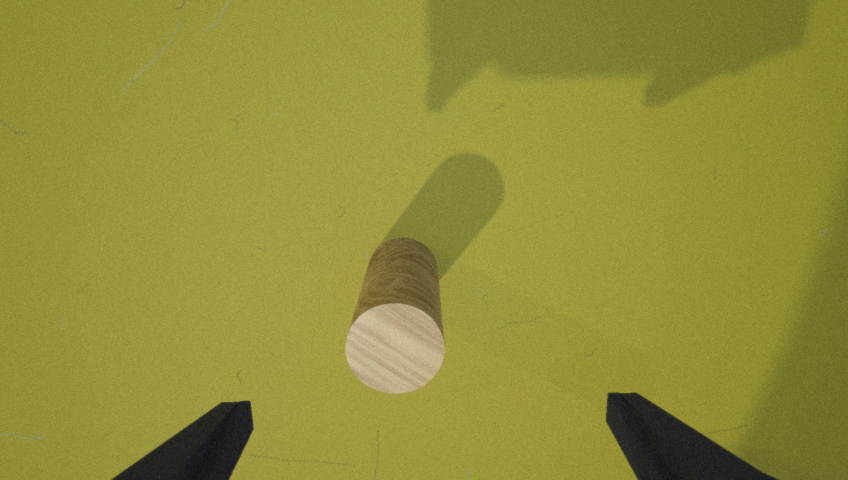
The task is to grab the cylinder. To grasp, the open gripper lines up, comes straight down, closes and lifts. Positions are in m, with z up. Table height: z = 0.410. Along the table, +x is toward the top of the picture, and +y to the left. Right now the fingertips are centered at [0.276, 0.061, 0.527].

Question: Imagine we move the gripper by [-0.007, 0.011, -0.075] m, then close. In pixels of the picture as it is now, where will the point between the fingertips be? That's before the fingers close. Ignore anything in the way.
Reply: [393, 305]

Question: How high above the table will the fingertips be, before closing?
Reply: 0.042 m

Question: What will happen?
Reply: It's held firmly, and lifts cleanly.
